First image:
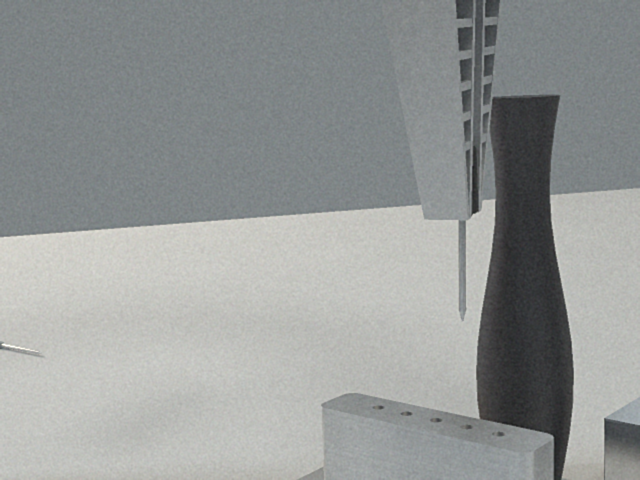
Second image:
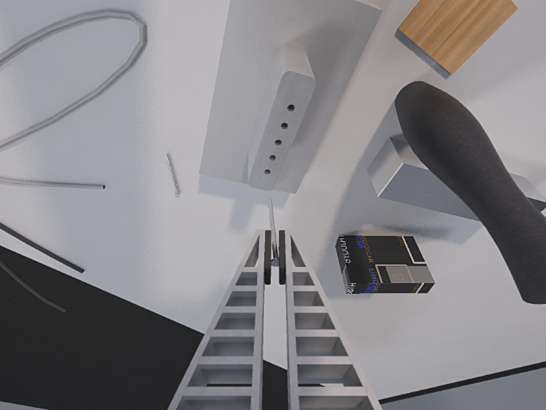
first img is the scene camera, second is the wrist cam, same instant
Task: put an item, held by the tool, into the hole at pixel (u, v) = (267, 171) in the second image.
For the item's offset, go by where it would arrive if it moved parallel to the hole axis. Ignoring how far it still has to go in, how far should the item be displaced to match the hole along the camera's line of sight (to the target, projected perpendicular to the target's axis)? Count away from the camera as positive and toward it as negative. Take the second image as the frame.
+8.8 mm
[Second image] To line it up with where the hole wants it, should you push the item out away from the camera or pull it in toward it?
Push out
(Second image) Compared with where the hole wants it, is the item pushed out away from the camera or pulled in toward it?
Pulled in
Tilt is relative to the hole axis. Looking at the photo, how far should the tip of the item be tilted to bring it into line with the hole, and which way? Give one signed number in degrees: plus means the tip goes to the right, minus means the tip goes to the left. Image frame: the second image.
2.2°
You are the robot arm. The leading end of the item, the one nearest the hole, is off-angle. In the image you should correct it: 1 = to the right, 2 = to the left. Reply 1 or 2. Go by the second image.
1
